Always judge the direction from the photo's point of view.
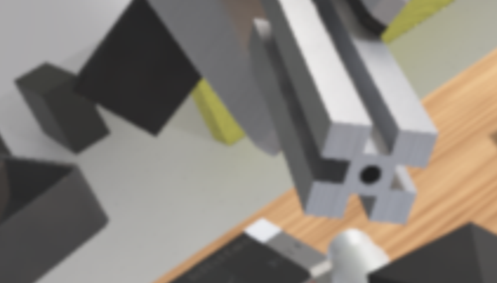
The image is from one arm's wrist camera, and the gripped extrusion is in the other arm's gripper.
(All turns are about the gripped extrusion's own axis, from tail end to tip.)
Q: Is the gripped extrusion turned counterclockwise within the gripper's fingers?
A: yes

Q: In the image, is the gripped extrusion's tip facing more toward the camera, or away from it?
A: toward

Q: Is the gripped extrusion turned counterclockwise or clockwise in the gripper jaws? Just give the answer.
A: counterclockwise
